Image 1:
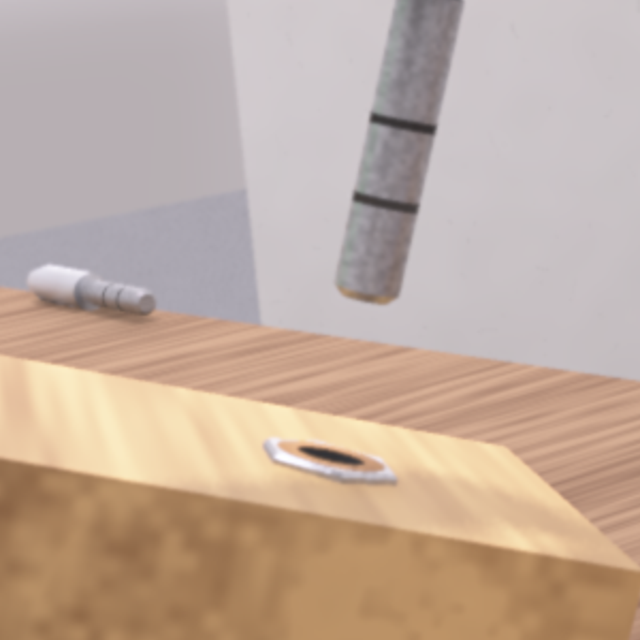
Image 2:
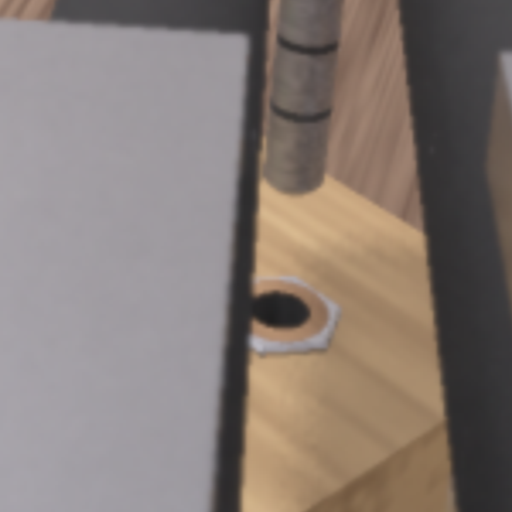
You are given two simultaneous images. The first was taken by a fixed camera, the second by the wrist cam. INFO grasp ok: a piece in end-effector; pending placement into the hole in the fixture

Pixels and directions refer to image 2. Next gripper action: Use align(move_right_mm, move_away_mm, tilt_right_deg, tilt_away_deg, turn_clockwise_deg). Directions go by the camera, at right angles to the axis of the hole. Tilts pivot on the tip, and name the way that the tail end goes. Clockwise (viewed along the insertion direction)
align(0.0, 0.1, 0, 0, 0)

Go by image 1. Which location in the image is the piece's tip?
(364, 299)

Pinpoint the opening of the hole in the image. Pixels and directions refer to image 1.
(330, 456)

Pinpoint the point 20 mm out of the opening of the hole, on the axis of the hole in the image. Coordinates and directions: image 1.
(375, 253)

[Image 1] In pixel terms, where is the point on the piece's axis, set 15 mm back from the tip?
(398, 144)

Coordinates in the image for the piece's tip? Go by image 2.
(292, 184)

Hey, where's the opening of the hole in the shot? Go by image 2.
(279, 310)

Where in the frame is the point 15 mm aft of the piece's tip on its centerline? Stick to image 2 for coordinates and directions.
(306, 53)

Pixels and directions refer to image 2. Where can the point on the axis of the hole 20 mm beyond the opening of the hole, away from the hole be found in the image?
(296, 145)

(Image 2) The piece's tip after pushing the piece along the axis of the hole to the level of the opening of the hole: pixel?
(279, 311)

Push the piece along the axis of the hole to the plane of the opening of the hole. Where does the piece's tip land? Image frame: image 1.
(330, 456)
